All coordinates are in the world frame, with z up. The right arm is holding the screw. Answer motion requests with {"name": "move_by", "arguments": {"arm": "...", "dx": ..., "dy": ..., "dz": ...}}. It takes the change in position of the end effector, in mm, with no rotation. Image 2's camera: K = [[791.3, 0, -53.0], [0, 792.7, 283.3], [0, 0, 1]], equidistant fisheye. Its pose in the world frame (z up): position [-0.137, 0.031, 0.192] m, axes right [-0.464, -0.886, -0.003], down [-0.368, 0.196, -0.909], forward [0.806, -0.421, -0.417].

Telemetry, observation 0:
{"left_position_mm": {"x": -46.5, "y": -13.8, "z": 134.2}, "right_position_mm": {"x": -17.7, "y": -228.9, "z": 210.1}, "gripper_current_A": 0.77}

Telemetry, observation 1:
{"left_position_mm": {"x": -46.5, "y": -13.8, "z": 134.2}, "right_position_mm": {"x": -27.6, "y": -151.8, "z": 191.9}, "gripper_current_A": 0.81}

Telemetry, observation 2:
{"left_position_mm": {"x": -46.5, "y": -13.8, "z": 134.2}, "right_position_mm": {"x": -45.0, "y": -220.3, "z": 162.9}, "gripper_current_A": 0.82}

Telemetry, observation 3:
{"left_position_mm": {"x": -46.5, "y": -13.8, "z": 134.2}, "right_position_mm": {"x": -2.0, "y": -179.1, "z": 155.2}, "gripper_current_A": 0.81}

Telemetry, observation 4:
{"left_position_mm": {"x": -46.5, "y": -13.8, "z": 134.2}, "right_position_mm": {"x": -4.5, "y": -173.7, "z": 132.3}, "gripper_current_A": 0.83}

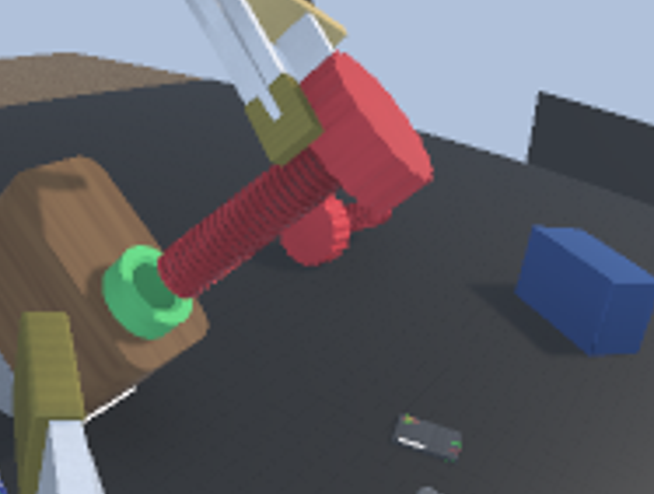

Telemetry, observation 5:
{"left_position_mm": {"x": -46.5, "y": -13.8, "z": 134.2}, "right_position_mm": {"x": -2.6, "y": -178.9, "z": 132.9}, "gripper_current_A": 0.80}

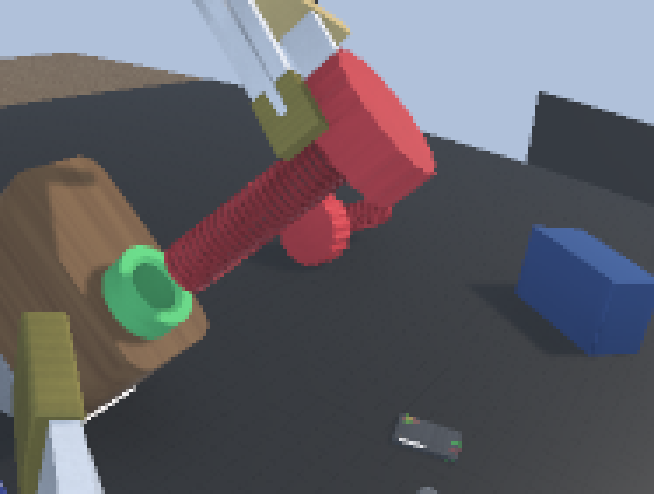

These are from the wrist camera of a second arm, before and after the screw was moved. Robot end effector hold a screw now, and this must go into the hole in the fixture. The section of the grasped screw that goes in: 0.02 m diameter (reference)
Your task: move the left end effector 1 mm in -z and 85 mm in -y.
{"name": "move_by", "arguments": {"arm": "left", "dx": 0.0, "dy": -85.0, "dz": -1.0}}
